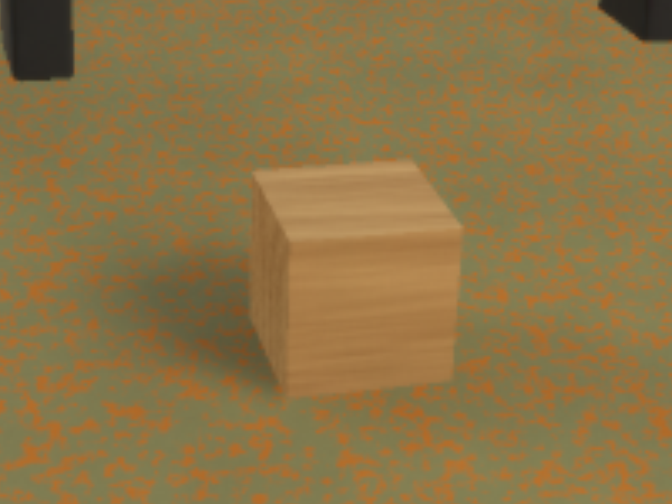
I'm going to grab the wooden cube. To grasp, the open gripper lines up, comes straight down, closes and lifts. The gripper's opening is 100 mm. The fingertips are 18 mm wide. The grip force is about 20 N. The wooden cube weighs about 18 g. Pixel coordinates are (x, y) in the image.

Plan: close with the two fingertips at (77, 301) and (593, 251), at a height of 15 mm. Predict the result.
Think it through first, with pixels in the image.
Way in: clear.
The fingers overlap it by 17 mm from their tips.
Width at the pads: 30 mm
Once gripped, the pads press on it head-on.
Weight: about 18 g
Center of mass: (351, 275), 2 mm horizontally from the middle of where it's gripped
The pads can hold that.
Answer: It's held firmly, and lifts cleanly.
